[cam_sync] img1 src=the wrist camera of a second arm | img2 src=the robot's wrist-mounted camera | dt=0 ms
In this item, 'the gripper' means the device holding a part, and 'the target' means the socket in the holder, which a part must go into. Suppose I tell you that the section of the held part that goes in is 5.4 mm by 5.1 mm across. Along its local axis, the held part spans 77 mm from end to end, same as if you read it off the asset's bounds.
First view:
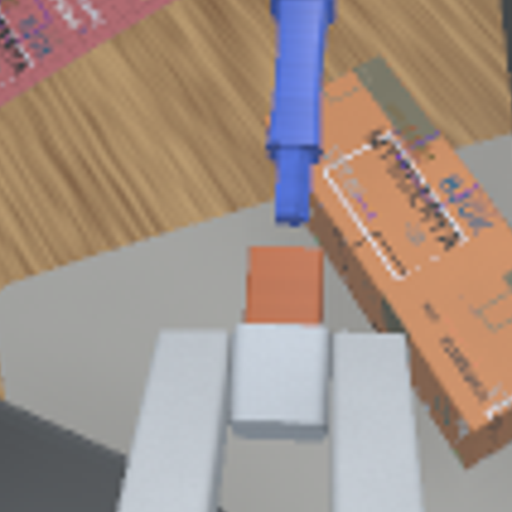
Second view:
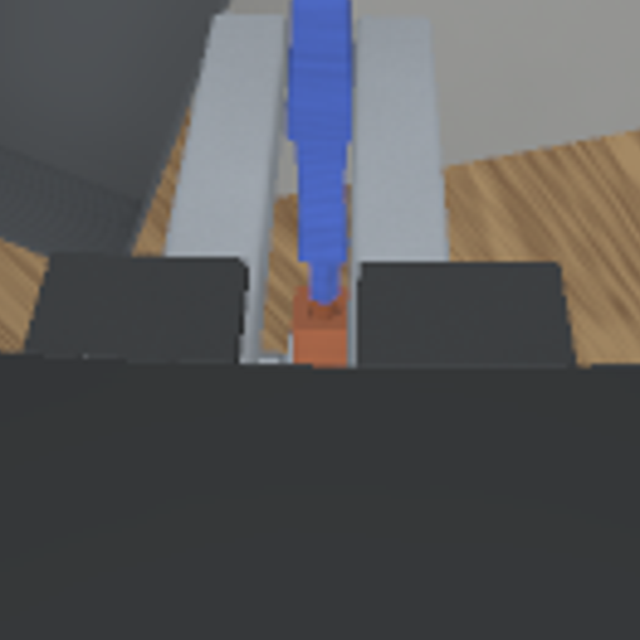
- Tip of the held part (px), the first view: (290, 220)
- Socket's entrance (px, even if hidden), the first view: (287, 259)
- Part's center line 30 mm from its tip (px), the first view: (300, 50)
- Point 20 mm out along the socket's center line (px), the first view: (295, 140)
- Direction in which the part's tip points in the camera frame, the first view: [-0.04, 0.98, -0.21]
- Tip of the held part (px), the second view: (323, 294)
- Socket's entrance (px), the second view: (323, 307)
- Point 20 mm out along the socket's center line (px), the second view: (322, 227)
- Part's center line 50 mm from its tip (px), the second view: (321, 59)
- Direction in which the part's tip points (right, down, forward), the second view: [-0.04, 0.81, 0.58]
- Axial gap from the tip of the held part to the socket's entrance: 5.6 mm
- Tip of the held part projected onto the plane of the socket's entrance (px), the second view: (324, 315)
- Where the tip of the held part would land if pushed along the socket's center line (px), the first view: (288, 255)
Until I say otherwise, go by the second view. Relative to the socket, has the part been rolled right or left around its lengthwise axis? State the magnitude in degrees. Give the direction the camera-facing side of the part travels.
Unclear from this view: probably between 8 deg left and 45 deg right. I'd look again from closer, or from another side.
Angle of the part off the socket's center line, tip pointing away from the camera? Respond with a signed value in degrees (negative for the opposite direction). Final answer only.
0
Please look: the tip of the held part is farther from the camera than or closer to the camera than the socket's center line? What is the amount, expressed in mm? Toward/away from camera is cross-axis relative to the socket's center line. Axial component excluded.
Closer, 1.9 mm
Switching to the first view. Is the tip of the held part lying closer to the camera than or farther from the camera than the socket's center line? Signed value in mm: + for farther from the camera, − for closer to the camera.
-1.9
